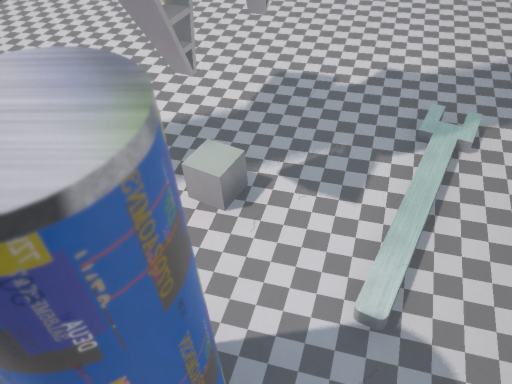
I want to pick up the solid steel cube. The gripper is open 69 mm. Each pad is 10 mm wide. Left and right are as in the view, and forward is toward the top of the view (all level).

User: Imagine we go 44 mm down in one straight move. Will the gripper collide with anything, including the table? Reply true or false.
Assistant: false
